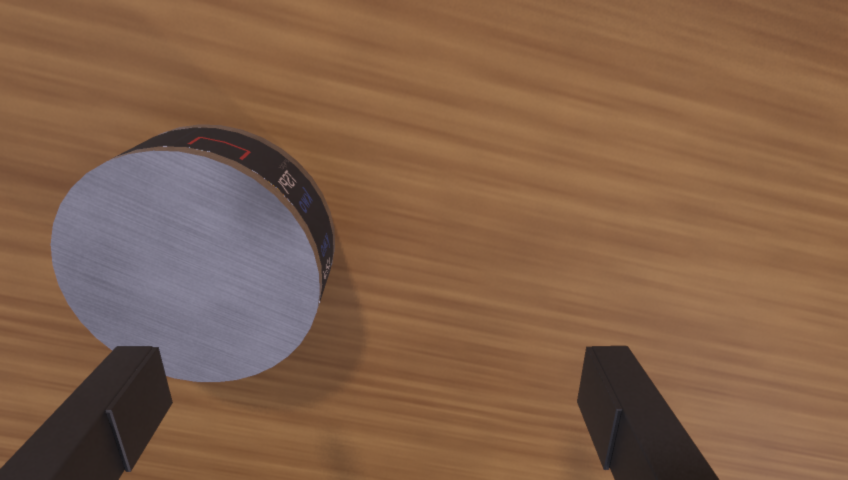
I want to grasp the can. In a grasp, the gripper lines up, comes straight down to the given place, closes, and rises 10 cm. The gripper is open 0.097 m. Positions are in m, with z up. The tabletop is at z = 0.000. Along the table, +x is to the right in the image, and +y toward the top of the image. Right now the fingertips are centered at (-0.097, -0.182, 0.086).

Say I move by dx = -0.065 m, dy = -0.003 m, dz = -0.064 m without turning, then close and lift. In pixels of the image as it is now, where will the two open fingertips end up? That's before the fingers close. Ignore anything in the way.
(60, 262) and (340, 262)

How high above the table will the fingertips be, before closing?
0.022 m

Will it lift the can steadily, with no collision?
Yes

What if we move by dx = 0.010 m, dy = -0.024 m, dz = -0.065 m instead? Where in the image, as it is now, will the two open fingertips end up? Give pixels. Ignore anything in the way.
(284, 311) and (548, 311)

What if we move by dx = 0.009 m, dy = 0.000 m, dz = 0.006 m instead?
(196, 391) and (628, 390)
